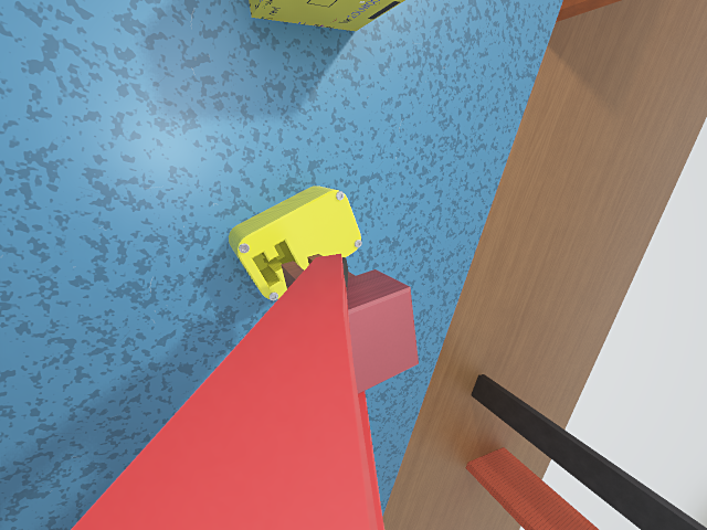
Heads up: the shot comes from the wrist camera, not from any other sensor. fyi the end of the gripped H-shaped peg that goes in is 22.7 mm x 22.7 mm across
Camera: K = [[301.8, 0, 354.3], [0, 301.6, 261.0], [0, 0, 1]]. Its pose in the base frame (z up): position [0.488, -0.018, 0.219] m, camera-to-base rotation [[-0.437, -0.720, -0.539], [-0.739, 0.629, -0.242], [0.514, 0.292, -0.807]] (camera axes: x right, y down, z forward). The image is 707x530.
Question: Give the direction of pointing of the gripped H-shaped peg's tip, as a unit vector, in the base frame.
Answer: [-0.12, -0.03, -0.99]
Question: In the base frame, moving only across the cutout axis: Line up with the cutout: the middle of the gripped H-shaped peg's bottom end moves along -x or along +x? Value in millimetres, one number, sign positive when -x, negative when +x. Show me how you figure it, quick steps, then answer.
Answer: Move right ≈ -6.3 mm, along [-0.51, -0.86, 0.00]
Move down in the image ≈ 0.9 mm, along [-0.86, 0.51, 0.00]
x: -6.3 × -0.51 + 0.9 × -0.86 = 2.4 mm
So: -2.4
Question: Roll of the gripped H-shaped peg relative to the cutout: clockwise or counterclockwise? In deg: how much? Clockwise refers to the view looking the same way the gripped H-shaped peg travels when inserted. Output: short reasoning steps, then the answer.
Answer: Across its tip, its midline runs from (285, 283) to (322, 271)
Matched to the cutout, that would run from (287, 287) to (321, 267)
So it's rolled about 15° clockwise
So: clockwise, 15 deg
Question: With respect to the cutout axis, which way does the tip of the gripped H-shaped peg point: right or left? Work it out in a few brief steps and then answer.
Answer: Tip at (304, 277)
50 mm back along its center line: (337, 307)
If it were straight, that would be at (346, 314)
The difference has a component of 9.0 px left
At about 2.07 px/mm, that's 9.0 / 2.07 = 4.3 mm
Its back end leans asin(4.3 / 50) = 5° that way, so its tip points right
So: right
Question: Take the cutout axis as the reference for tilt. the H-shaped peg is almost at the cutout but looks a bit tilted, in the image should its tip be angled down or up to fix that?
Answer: its tip should be angled up.
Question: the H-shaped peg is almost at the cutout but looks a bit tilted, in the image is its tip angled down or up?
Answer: its tip is angled down.
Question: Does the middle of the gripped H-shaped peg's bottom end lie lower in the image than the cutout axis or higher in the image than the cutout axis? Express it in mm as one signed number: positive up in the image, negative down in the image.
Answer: +0.9
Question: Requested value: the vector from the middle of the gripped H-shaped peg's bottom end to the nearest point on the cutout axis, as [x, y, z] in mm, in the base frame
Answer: [2.4, 5.8, 0.0]
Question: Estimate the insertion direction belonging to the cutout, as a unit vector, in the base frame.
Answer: [0.00, 0.00, -1.00]
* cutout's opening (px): (277, 264)
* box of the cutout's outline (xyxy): [254, 241, 298, 287]
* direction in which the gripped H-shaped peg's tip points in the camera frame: [-0.44, -0.22, 0.87]
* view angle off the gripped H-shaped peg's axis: 23 deg
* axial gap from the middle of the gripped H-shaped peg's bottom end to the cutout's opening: 31.5 mm
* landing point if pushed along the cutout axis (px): (286, 261)
